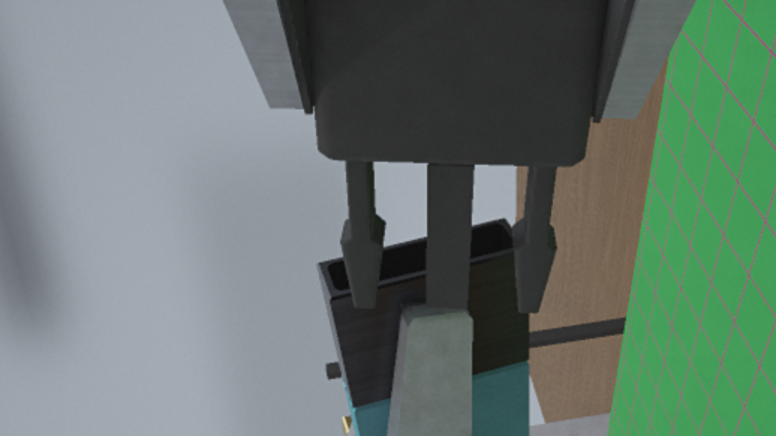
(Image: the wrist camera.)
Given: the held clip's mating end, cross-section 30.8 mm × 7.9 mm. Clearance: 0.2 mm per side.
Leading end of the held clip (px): (447, 295)
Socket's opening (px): (421, 255)
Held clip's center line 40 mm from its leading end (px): (455, 17)
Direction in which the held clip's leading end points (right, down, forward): [-0.02, 0.74, 0.68]
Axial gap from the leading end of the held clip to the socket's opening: 2 mm
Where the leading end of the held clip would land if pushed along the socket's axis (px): (447, 304)
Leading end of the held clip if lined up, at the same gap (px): (420, 247)
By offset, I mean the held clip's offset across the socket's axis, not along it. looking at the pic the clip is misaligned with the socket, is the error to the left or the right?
to the right
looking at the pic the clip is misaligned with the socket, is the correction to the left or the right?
to the left
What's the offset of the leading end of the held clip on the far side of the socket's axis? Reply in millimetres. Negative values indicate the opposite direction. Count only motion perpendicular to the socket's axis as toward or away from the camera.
-14
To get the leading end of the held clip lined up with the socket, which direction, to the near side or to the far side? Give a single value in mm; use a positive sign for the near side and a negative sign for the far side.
-14
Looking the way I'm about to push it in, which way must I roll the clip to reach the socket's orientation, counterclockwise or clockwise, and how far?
Counterclockwise, 19°.
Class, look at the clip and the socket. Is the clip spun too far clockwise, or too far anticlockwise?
clockwise
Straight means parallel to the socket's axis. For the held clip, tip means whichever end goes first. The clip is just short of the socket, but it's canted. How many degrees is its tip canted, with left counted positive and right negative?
+6°
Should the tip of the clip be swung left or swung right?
It should be swung right.
